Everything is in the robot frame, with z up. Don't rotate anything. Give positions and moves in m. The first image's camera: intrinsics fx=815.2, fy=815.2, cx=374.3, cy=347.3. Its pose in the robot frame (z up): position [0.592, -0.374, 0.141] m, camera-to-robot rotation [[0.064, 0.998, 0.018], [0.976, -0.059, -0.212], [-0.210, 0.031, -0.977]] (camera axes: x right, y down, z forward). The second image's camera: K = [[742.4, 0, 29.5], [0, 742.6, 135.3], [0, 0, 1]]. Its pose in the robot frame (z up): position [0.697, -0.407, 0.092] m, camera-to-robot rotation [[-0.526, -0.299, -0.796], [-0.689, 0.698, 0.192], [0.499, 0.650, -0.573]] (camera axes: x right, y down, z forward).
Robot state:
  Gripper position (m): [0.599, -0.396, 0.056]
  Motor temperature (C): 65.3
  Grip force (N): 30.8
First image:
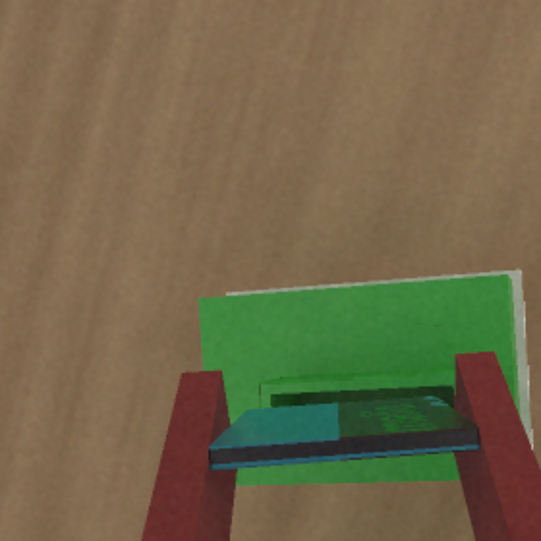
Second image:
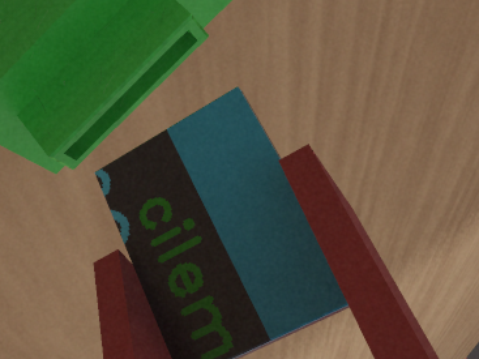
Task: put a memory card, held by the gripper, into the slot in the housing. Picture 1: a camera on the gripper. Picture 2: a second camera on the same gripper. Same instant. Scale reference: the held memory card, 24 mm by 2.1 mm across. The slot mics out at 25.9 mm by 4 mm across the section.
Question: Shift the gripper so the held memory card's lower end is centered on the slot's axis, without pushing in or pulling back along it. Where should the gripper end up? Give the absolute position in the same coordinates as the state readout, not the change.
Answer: [0.599, -0.396, 0.056]

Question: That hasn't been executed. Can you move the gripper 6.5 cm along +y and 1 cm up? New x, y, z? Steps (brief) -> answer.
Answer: Now at [0.599, -0.396, 0.056]
Move by [0.000, 0.065, 0.010]
x: 0.599 + 0.000 = 0.599
y: -0.396 + 0.065 = -0.331
z: 0.056 + 0.010 = 0.066
Final answer: [0.599, -0.331, 0.066]

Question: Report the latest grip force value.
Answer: 30.8 N
